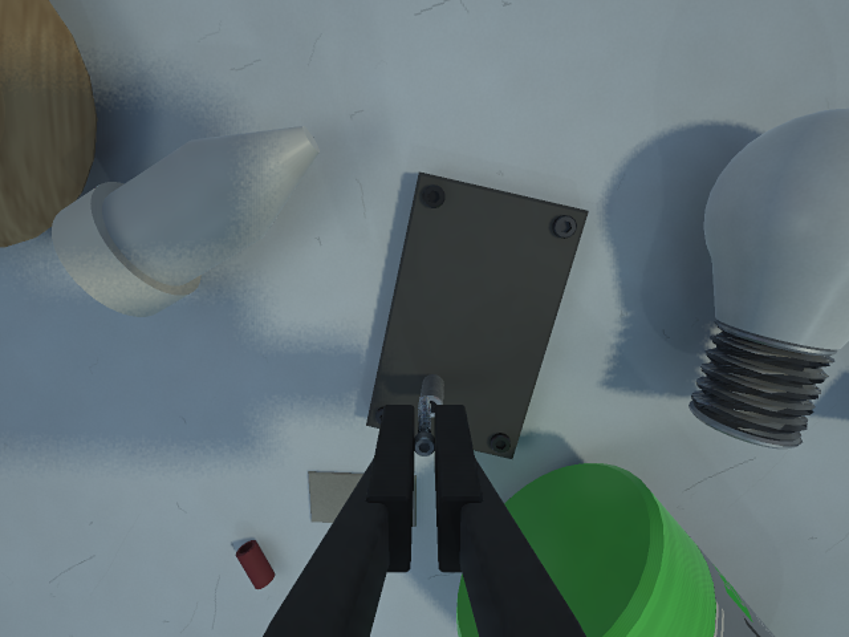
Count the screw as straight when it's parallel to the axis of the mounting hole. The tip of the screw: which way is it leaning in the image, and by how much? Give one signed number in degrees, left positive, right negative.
3°

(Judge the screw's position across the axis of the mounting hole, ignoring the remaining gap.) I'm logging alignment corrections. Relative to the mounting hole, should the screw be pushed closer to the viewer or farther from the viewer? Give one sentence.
It should be pushed farther from the viewer.

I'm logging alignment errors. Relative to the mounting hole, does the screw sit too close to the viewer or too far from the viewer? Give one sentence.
It sits too close to the viewer.

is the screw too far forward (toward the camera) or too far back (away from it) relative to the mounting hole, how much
too far forward, 2.2 mm

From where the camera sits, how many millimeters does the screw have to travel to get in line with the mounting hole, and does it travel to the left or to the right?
1.9 mm, to the right

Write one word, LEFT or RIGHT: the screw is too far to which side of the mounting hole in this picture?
LEFT
